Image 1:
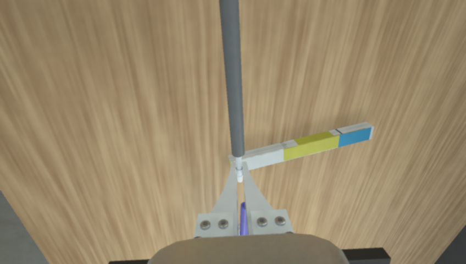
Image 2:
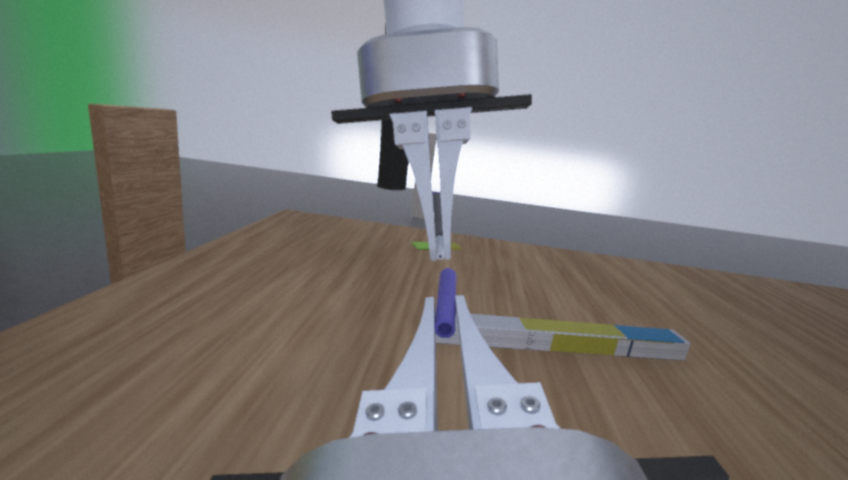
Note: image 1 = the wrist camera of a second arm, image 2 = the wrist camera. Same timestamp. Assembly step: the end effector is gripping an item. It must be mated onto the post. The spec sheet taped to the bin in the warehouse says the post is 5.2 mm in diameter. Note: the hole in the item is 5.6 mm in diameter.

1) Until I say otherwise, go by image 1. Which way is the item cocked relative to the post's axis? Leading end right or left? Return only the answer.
Right
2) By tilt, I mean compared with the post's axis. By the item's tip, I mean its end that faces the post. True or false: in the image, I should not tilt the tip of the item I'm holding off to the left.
False
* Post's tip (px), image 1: (239, 180)
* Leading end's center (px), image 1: (245, 205)
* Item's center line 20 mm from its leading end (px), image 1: (244, 219)
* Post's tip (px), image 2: (440, 256)
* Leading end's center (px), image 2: (448, 275)
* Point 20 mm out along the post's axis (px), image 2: (441, 271)
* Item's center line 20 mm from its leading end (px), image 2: (446, 293)
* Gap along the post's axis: 29 mm
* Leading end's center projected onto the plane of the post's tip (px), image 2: (446, 252)
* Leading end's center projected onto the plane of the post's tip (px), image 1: (244, 182)
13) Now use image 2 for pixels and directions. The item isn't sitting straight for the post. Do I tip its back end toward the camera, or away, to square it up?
Away
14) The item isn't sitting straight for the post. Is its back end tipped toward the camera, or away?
Toward
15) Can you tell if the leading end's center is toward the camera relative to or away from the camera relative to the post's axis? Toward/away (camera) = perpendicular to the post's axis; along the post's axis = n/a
Toward
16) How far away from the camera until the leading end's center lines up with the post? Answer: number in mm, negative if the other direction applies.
+2
